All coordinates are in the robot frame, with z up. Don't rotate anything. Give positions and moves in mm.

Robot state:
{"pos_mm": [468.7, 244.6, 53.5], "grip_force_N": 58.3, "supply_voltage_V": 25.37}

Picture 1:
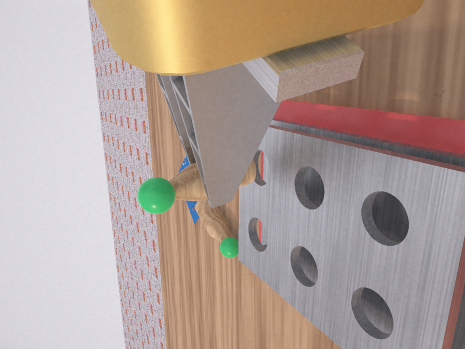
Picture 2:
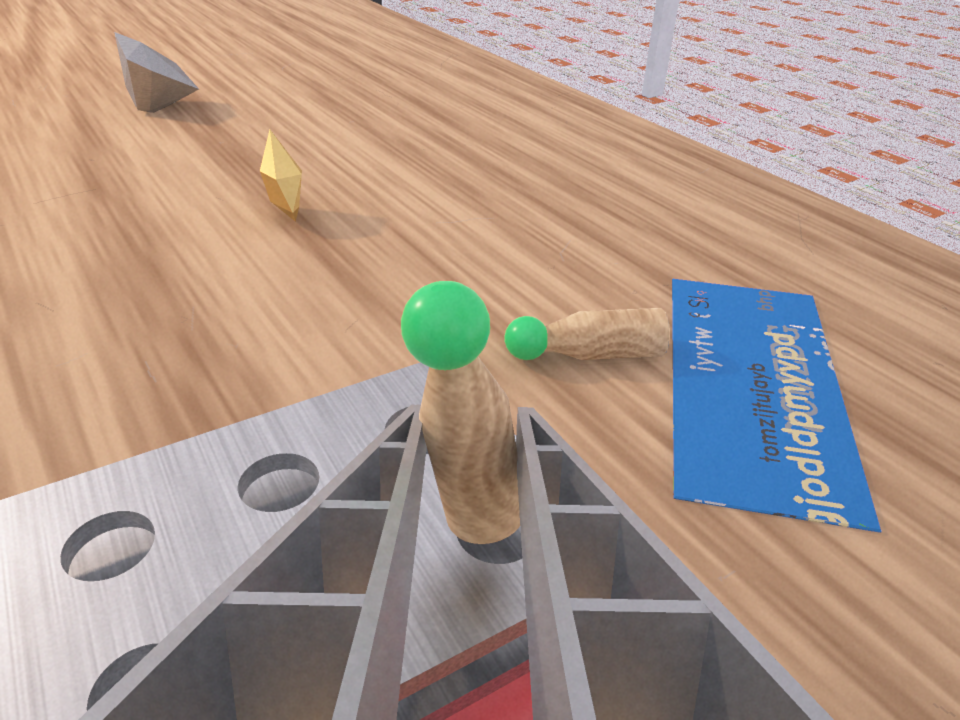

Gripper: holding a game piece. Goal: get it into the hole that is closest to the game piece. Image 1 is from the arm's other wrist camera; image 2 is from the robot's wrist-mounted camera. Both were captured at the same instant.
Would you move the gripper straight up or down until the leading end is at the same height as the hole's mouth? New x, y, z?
[468.7, 244.6, 42.1]
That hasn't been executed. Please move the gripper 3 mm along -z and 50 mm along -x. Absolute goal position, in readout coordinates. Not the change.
[418.7, 244.6, 50.5]
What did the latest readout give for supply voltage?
25.37 V
